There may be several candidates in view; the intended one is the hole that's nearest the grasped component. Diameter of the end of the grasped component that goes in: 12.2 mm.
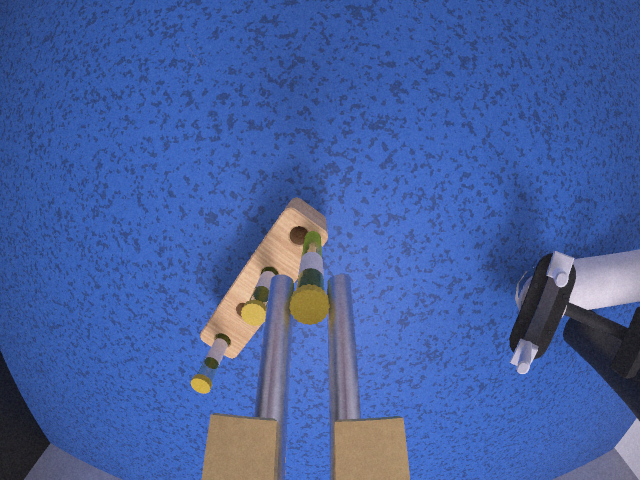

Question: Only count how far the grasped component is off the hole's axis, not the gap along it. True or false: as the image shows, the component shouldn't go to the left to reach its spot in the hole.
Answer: False
